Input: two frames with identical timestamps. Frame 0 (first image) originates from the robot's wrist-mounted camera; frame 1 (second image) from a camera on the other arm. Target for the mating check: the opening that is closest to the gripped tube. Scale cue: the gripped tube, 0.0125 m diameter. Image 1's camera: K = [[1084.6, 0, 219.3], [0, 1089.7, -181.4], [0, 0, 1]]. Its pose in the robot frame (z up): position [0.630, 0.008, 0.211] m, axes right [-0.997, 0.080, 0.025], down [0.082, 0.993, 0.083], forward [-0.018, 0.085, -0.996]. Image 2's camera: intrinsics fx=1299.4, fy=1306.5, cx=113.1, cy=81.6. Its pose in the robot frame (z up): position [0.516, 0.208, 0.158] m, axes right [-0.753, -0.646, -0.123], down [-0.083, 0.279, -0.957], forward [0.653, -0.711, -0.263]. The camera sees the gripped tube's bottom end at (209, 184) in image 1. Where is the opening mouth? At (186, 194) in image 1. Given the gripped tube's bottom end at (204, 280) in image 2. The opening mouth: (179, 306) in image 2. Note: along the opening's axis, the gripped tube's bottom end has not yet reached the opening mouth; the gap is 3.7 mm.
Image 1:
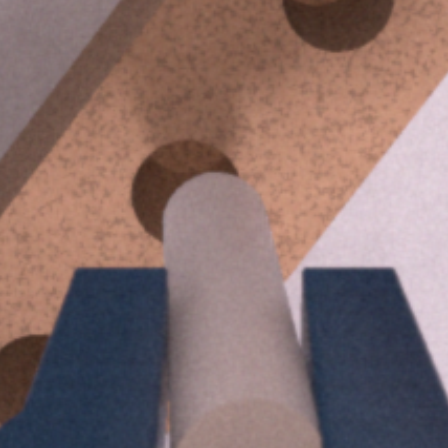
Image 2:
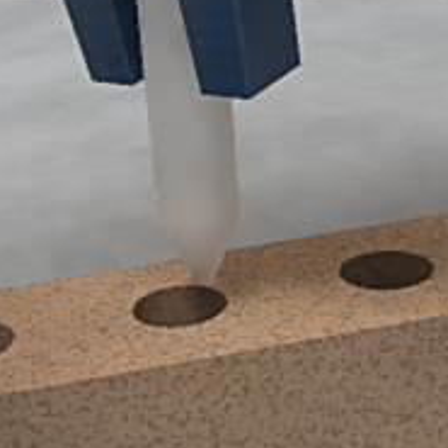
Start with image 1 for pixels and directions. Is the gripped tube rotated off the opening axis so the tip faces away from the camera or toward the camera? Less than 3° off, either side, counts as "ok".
ok
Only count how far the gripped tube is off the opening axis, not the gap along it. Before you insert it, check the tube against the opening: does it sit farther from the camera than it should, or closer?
Closer
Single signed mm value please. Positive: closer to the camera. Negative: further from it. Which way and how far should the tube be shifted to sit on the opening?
-2.9
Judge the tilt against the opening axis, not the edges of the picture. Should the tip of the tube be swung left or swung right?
It should be swung right.
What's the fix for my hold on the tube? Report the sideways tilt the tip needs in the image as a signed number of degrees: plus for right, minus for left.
2°
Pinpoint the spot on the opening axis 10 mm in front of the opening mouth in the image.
(186, 228)
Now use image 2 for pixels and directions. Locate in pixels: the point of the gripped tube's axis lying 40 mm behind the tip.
(183, 27)
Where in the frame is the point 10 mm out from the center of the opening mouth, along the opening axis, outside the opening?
(172, 245)
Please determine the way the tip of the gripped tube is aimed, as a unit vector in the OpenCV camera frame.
[0.10, 0.95, 0.30]
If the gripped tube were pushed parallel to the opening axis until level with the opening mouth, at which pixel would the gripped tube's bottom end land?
(206, 303)
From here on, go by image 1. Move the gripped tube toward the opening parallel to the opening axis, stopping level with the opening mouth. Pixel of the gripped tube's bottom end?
(209, 172)
